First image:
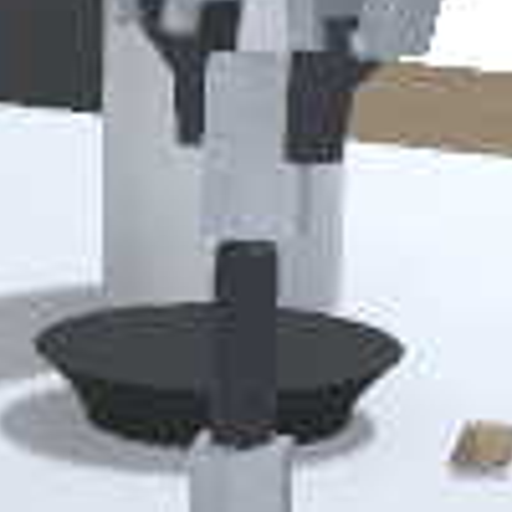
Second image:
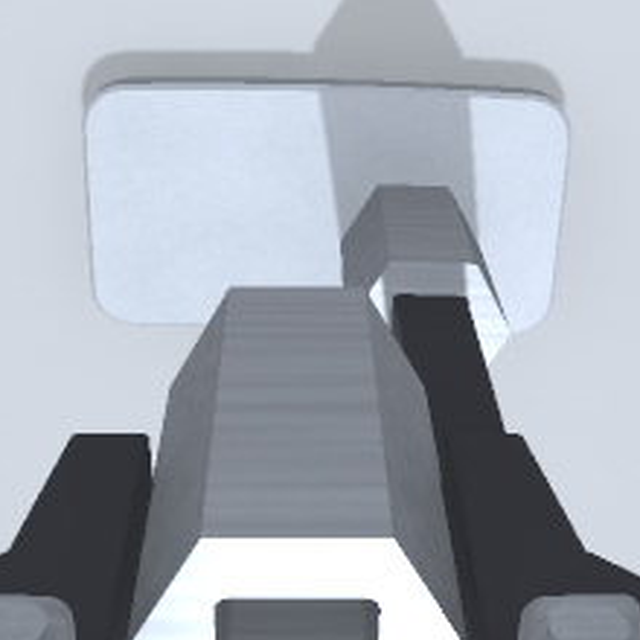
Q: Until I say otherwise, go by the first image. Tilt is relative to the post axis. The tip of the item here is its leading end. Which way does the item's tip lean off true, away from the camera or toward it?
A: Toward

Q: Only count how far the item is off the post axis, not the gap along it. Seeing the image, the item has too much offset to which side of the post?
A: The right

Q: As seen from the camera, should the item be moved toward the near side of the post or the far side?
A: far
